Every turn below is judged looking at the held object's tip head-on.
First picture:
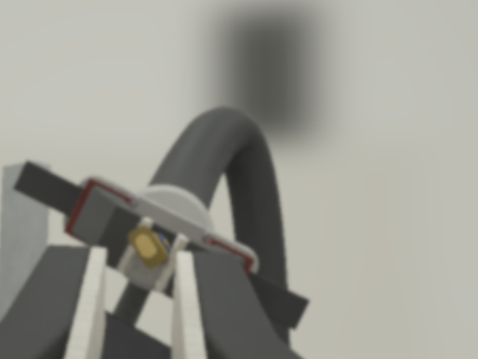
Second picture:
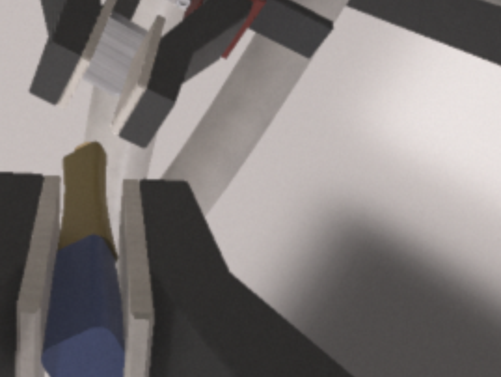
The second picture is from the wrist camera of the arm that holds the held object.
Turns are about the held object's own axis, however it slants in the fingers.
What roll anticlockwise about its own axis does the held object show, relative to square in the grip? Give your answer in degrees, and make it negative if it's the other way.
-30.6
